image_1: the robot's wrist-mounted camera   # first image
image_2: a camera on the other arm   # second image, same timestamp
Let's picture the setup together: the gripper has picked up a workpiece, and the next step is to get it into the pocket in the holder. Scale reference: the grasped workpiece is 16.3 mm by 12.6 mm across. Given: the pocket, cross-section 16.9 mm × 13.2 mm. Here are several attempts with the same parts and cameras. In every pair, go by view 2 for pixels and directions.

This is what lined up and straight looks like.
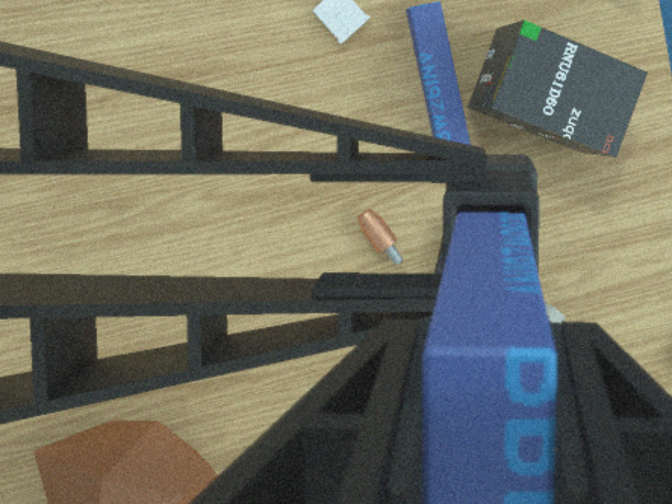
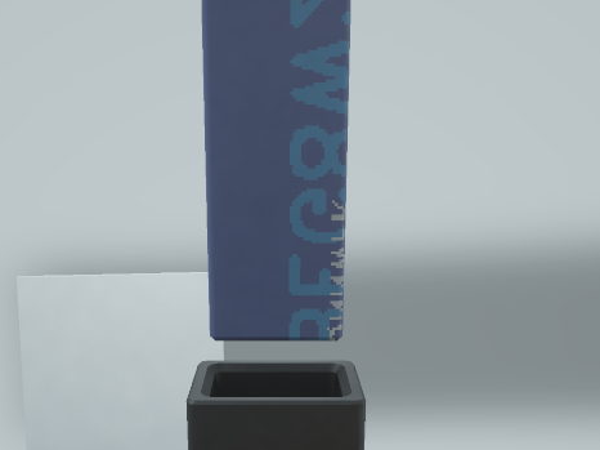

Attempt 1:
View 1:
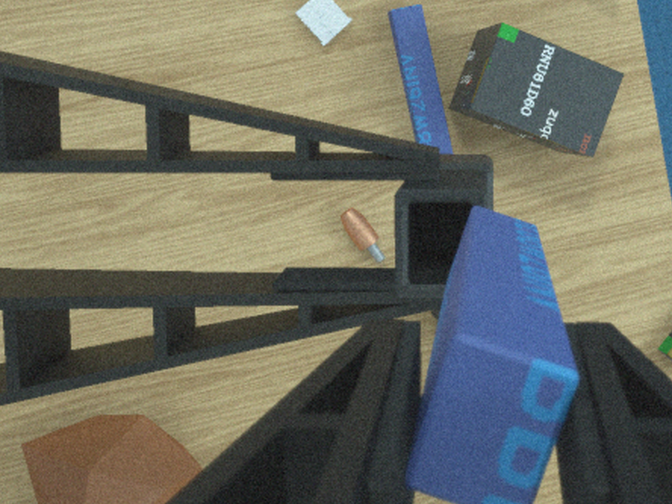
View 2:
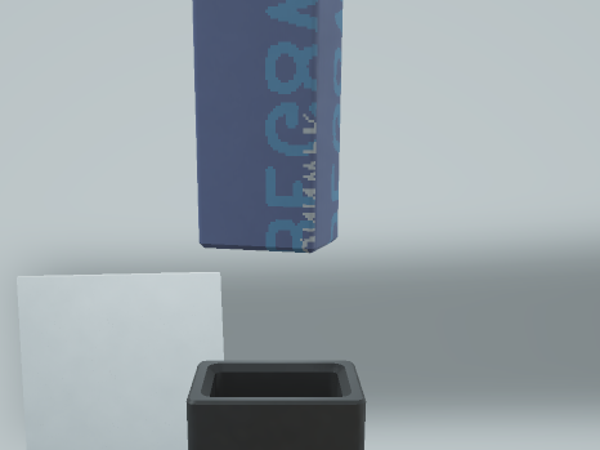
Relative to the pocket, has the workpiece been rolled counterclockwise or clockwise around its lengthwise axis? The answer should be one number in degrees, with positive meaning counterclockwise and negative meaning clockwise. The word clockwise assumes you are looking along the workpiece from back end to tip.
-18

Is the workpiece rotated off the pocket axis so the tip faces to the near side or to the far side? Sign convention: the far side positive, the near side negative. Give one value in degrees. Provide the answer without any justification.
0

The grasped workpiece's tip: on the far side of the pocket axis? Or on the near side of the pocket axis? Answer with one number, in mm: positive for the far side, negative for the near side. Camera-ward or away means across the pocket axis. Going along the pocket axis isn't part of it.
10.3

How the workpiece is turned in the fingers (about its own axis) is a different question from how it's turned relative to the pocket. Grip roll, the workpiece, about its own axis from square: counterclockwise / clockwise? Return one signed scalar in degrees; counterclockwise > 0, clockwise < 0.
-18
